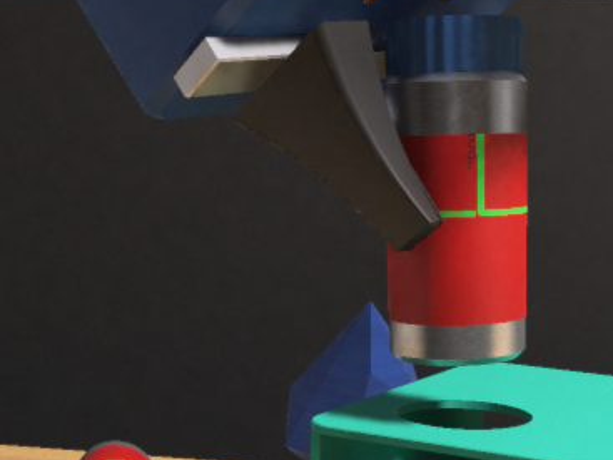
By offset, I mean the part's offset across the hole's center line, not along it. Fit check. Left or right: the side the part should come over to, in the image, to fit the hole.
Right
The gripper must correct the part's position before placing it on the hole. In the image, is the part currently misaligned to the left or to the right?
To the left
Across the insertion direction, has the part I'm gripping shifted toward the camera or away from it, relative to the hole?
It has shifted toward the camera.
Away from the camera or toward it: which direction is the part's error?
Toward the camera.
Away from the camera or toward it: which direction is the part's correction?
Away from the camera.
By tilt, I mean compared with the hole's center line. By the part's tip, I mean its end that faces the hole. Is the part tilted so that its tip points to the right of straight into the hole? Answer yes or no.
yes
